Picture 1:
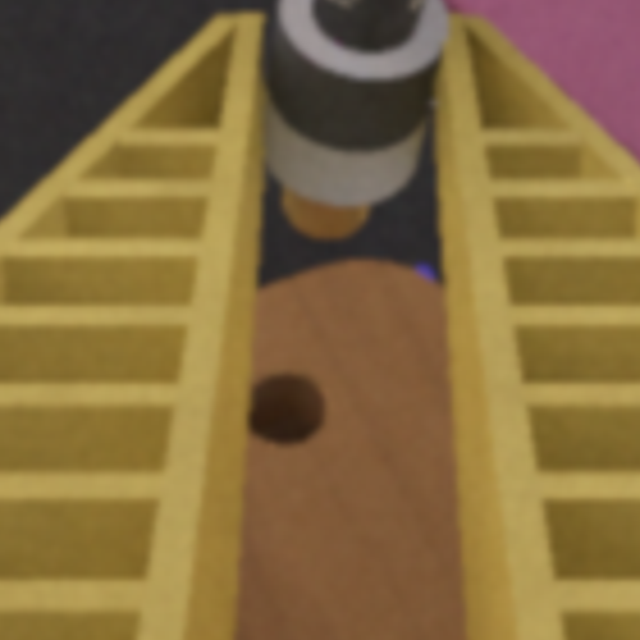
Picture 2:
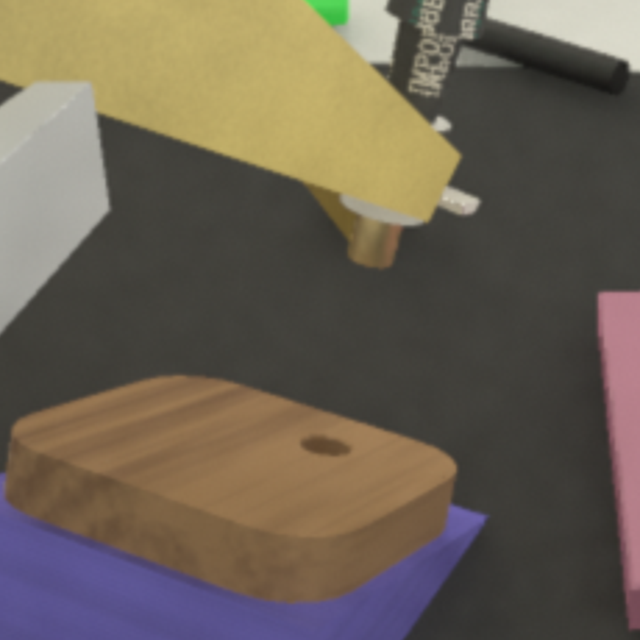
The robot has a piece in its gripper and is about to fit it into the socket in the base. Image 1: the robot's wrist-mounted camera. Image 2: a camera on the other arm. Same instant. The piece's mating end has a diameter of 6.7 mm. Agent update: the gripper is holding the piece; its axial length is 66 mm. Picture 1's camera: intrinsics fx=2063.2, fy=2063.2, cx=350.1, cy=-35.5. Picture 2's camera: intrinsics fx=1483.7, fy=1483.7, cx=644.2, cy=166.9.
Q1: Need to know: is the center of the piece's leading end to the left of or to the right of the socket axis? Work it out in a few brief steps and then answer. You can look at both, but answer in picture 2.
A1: Leading end at (369, 259), socket at (326, 445)
Gap along the axis ≈ 29.8 mm
Pushed straight in, it lands at (335, 455)
Its miss has a component of 11.0 px to the right
Scale that way ≈ 6.88 px/mm
Offset = 11.0 / 6.88 = 1.6 mm
Answer: Right

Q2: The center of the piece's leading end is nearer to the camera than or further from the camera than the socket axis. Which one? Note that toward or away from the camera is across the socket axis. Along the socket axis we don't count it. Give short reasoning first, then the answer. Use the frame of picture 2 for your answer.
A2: Picture 2: leading end at (369, 259), socket at (326, 445)
Picture 1: leading end at (325, 207), socket at (285, 406)
Let g be the gap along the axis, d the offset away from picture 2's camera, and s the offset to the right in picture 2
s ≈ 1.6 mm
In picture 2 it looks 26.8 mm out along the axis: 0.94 g + 0.34 d = 26.8
In picture 1 it looks 3.8 mm across the axis (right is positive): -0.76 d + 0.65 s = 3.8
Solving: g = 29.8 mm, d = -3.6 mm
Answer: Nearer

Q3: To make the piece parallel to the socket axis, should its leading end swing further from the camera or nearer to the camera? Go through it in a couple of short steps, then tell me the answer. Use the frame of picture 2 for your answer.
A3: If it were straight, the piece would be seen about 77° from end-on
It's seen about 71° from end-on
Its tail end leans 77 - 71 = 6° nearer to the camera, so its leading end points further from the camera
Answer: Nearer
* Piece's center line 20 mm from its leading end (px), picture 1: (360, 34)
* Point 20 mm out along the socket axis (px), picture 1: (279, 272)
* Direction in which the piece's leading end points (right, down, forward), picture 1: [-0.14, 0.71, 0.69]
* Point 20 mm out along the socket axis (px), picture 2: (348, 316)
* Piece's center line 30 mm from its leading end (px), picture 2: (423, 61)
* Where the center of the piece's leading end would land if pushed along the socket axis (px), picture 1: (328, 415)
